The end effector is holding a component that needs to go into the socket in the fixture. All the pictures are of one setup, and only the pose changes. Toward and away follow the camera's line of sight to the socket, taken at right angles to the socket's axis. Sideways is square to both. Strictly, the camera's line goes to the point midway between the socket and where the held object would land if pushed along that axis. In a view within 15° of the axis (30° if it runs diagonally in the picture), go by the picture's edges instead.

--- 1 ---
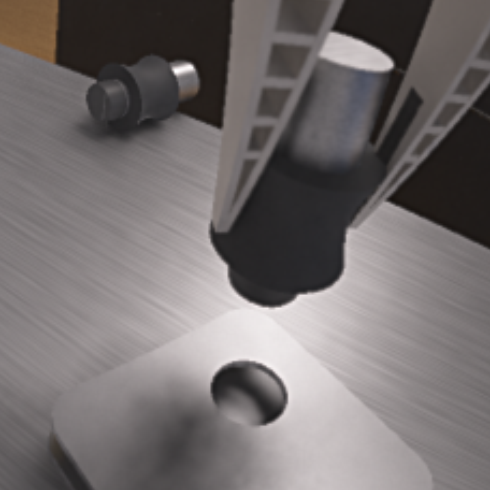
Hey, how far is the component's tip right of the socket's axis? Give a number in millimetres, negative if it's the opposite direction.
-9.5
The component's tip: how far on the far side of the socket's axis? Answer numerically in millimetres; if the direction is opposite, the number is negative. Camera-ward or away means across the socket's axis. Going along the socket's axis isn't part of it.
12.1
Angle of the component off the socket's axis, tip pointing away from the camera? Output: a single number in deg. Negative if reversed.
-1
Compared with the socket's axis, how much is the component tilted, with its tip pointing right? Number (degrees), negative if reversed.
0
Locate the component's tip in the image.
(263, 281)
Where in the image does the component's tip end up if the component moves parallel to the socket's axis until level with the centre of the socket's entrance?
(234, 348)

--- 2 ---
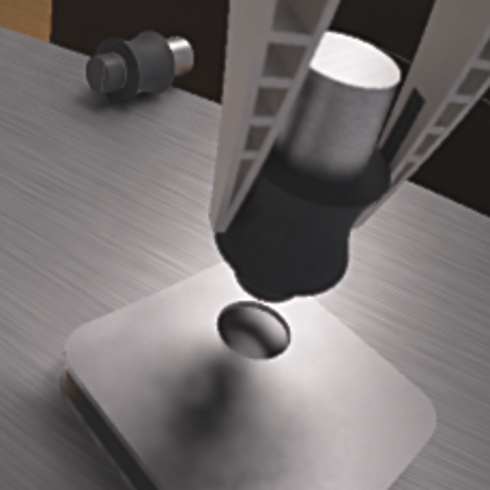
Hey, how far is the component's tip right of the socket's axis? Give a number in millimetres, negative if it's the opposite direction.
-2.3
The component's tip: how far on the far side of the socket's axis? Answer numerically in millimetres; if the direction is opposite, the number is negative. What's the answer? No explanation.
1.2
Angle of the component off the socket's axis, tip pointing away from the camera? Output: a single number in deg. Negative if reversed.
6
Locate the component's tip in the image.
(268, 275)
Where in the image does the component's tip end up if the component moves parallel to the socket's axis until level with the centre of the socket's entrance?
(248, 322)

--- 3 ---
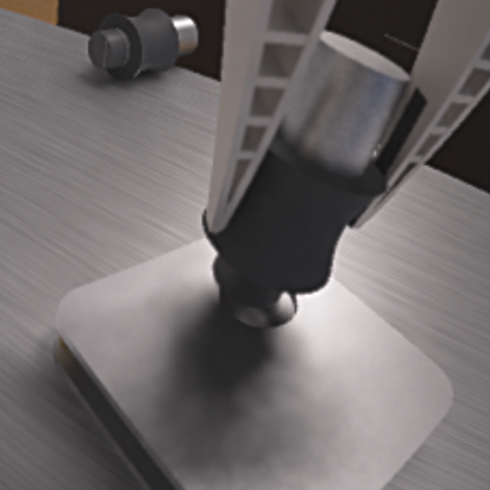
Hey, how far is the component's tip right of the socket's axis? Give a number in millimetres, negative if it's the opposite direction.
-4.7
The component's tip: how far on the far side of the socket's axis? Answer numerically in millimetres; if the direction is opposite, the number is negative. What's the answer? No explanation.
-3.2
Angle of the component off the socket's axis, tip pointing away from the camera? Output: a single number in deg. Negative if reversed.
-6
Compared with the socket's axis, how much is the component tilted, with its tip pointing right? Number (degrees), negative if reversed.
-9
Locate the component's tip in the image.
(245, 281)
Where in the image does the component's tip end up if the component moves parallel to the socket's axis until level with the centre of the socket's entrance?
(239, 297)

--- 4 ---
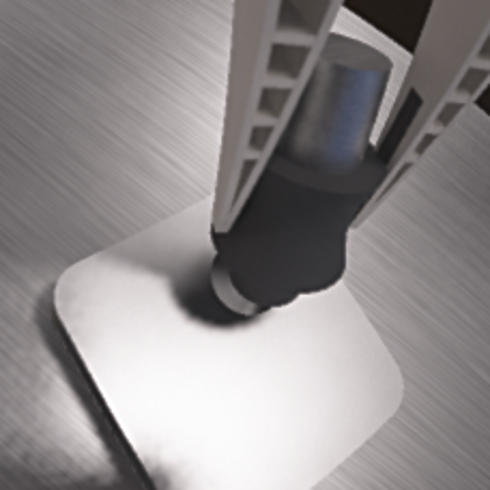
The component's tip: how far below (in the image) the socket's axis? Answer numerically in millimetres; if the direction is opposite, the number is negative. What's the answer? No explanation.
4.8
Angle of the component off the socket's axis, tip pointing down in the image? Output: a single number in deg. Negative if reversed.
26
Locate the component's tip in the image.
(264, 280)
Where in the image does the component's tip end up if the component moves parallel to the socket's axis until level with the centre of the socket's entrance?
(251, 292)

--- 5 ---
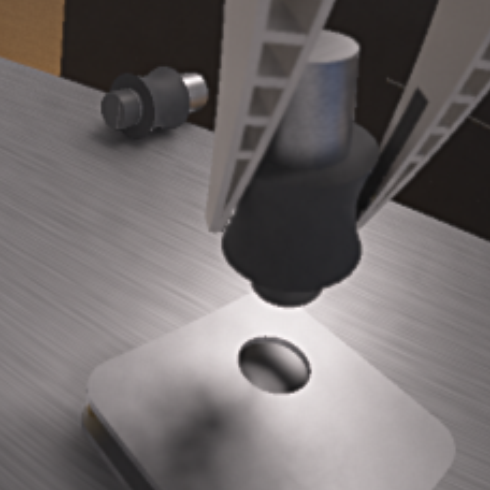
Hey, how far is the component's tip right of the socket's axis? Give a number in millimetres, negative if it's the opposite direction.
-5.8
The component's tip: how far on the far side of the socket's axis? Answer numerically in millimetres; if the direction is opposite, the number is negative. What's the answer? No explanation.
2.7
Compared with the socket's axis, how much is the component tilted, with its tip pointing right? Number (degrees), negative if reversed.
10
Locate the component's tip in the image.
(287, 282)
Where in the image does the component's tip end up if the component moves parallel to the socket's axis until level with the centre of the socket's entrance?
(259, 350)

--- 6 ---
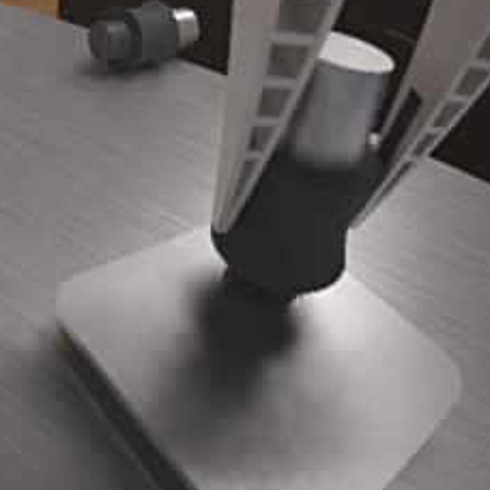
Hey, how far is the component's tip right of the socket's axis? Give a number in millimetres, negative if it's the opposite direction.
0.0
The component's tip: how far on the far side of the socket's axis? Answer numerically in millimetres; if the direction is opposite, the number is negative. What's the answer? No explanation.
0.0
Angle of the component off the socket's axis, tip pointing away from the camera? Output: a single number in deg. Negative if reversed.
0
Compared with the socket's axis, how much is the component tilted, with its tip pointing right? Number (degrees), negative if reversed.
0
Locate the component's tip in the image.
(264, 280)
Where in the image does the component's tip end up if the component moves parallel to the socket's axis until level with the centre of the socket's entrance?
(263, 283)

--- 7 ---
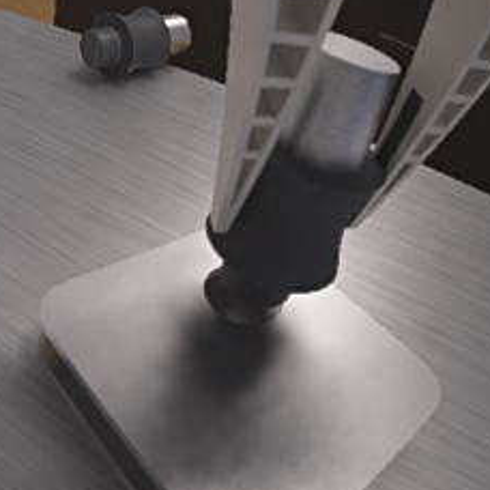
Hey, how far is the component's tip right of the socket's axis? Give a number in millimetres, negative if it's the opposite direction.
1.6
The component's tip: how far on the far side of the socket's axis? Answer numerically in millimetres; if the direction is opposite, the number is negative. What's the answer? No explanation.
-0.8
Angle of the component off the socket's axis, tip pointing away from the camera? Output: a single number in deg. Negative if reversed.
-3
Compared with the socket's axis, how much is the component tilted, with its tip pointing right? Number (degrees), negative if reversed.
-4
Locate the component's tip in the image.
(255, 281)
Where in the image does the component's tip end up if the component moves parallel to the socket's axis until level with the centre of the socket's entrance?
(248, 296)

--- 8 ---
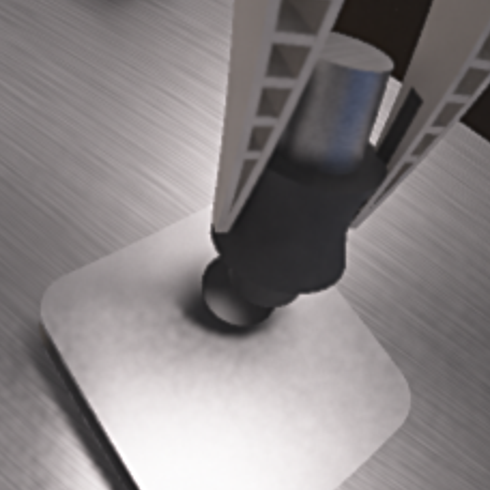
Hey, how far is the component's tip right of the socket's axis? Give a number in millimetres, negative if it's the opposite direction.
3.9
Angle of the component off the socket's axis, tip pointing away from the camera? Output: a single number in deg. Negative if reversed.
-14
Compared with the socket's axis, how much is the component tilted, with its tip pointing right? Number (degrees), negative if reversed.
12
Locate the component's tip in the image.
(264, 280)
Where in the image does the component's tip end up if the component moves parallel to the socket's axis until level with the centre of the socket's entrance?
(254, 294)
